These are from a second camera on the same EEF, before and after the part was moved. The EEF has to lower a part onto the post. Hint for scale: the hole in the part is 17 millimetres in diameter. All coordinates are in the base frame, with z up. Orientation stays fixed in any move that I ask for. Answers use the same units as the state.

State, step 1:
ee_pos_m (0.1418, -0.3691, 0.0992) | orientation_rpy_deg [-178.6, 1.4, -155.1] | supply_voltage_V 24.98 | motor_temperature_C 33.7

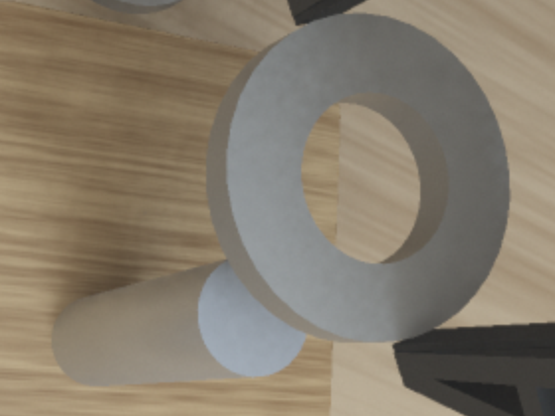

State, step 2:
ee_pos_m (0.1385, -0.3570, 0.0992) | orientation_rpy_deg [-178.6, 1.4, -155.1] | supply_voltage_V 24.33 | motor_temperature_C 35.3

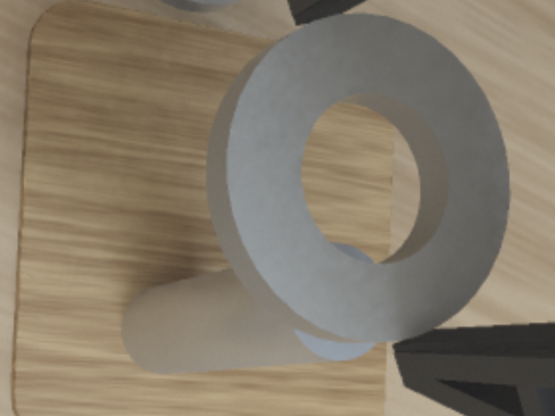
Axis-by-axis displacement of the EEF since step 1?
(-0.0033, 0.0121, 0.0000)

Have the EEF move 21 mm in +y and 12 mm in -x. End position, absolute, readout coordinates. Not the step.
(0.1265, -0.3360, 0.0992)
